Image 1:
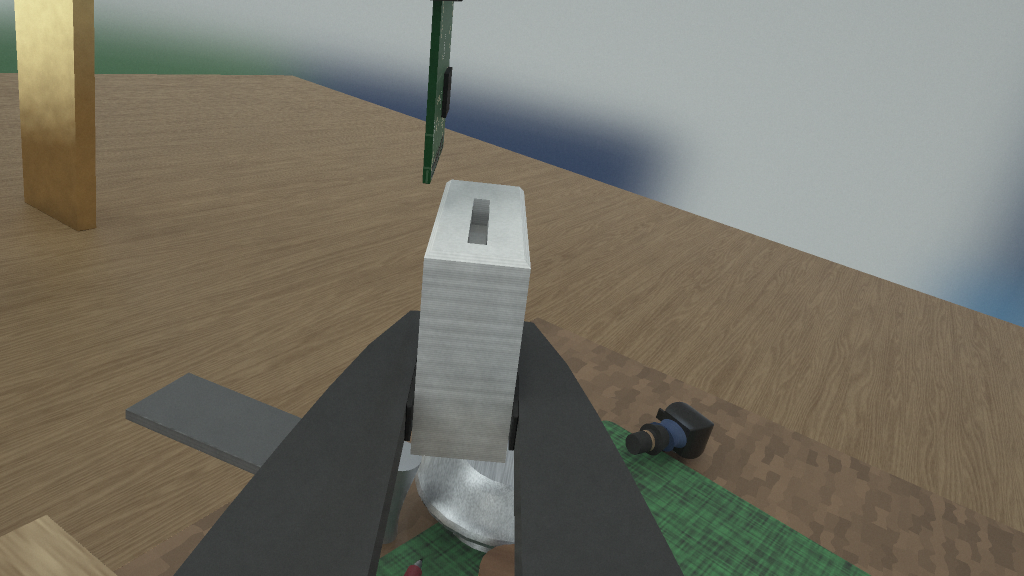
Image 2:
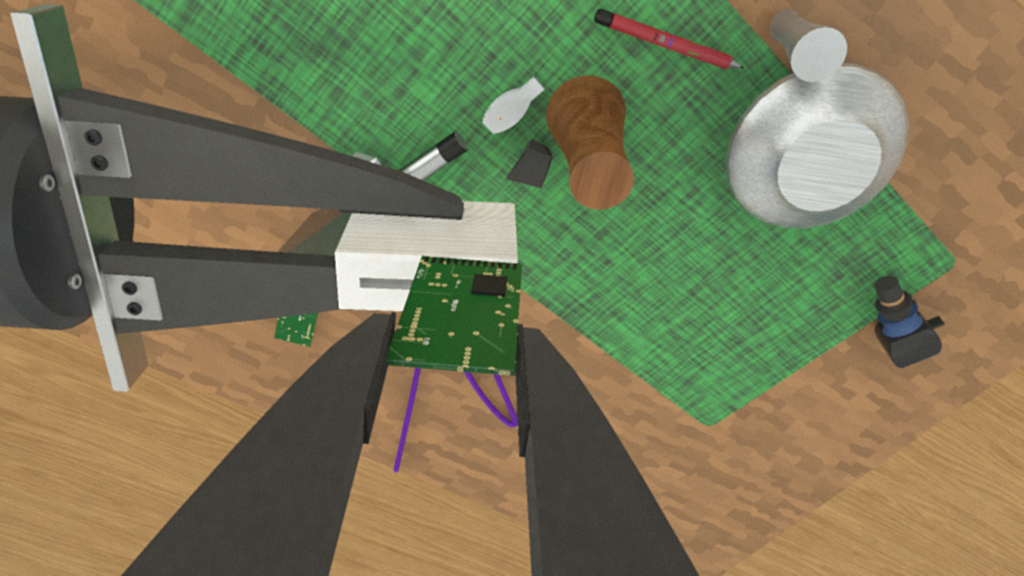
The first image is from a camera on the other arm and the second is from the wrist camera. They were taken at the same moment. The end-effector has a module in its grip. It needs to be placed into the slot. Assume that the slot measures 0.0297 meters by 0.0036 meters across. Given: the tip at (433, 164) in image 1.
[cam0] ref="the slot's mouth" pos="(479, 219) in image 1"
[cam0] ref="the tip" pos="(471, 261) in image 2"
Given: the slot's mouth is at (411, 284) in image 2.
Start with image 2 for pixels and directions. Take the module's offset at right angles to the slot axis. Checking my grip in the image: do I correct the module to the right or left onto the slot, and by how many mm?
Left, 16.0 mm
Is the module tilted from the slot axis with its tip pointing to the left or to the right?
Right
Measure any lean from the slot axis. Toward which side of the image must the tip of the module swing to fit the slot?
Left
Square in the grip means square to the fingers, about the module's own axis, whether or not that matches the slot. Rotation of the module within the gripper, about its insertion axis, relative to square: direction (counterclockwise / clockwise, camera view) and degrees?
counterclockwise, 3°
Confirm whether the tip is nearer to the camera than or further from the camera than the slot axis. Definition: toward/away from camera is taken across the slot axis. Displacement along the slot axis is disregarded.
Nearer
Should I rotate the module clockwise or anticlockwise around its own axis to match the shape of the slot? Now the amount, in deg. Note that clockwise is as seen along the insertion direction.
1 degree anticlockwise
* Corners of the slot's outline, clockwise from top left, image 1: (473, 198), (490, 200), (486, 245), (467, 242)
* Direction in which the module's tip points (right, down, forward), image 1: [-0.11, 0.89, 0.45]
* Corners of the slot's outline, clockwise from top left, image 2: (359, 277), (462, 281), (462, 292), (359, 288)
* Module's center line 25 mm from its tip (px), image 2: (462, 308)
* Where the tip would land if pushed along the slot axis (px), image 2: (472, 252)
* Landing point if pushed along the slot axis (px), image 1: (431, 190)
